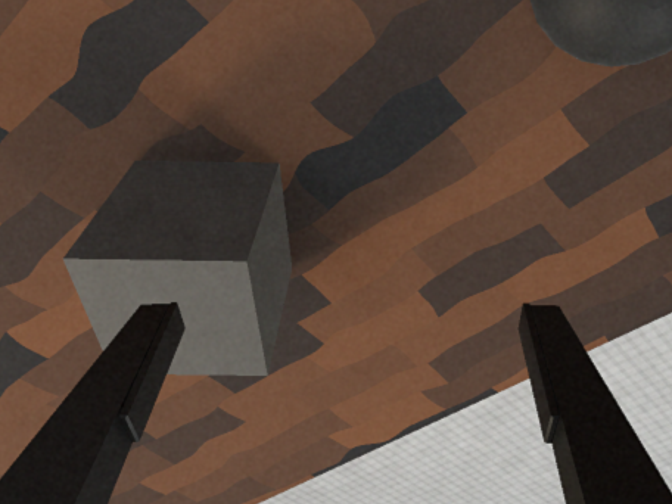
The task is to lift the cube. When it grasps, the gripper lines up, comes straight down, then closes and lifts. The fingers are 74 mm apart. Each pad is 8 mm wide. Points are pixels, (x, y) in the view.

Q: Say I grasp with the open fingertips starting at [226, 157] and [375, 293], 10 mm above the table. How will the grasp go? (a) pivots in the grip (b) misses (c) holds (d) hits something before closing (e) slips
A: e
